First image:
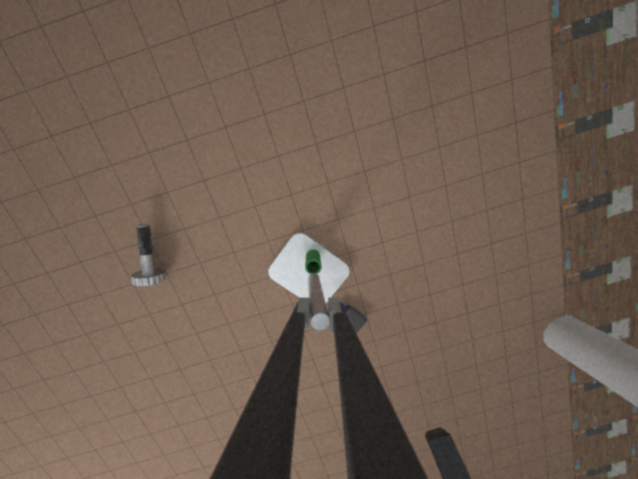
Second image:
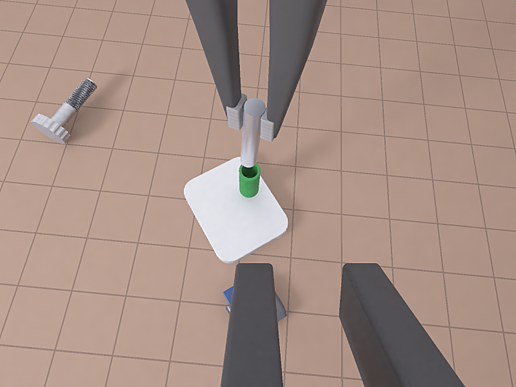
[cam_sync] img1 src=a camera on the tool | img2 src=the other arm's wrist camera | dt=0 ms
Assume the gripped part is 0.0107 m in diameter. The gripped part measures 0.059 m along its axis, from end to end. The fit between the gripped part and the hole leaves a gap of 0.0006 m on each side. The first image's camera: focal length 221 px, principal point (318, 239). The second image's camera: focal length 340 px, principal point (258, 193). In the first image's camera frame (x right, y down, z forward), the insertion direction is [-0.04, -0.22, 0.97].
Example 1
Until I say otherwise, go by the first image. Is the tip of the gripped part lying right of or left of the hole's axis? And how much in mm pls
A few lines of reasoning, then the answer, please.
Tip at (313, 279), hole at (313, 267)
Gap along the axis ≈ 21.1 mm
Pushed straight in, it lands at (313, 270)
Its miss has a component of 0.2 px left
Scale that way ≈ 1.09 px/mm
Offset = 0.2 / 1.09 = 0.2 mm
Answer: 0.2 mm left
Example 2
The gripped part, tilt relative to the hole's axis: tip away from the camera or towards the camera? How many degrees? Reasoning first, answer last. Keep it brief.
If it were straight, the gripped part would be seen about 23° from end-on
It's seen about 24° from end-on
Its rear end leans 24 - 23 = 1° away from the camera, so its tip points towards the camera
Answer: 1° towards
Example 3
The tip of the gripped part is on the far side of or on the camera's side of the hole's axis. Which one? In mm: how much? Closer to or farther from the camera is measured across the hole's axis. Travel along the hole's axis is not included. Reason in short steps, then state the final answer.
The first image: tip at (313, 279), hole at (313, 267)
The second image: tip at (248, 159), hole at (249, 170)
Let g be the gap along the axis, d the offset away from the first image's camera, and s the offset to the right in the first image
s ≈ -0.1 mm
In the first image it looks 10.0 mm out along the axis: 0.34 g + 0.94 d = 10.0
In the second image it looks 6.8 mm out along the axis: 0.44 g - 0.85 d - 0.3 s = 6.8
Solving: g = 21.2 mm, d = 3.0 mm
Answer: 3.0 mm to the far side
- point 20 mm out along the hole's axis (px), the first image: (313, 275)
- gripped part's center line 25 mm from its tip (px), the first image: (315, 293)
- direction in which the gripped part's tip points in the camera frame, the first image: [-0.09, -0.23, 0.97]
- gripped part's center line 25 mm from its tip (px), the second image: (250, 141)
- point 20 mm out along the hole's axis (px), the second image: (250, 157)
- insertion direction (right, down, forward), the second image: [-0.04, 0.37, 0.93]
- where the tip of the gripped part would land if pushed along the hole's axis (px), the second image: (248, 173)
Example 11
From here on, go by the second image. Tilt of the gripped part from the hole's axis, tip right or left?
left
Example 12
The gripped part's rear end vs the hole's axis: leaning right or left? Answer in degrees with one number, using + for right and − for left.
2
